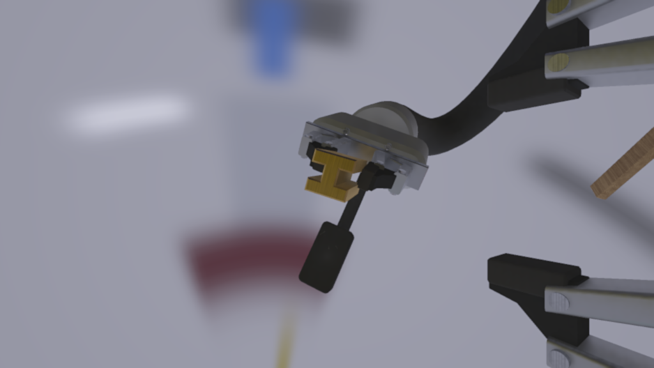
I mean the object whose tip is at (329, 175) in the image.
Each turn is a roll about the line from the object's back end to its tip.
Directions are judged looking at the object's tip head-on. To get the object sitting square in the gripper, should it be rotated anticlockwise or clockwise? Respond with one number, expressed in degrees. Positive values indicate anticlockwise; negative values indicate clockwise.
-5
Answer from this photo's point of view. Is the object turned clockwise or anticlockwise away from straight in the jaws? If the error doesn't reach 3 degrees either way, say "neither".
anticlockwise
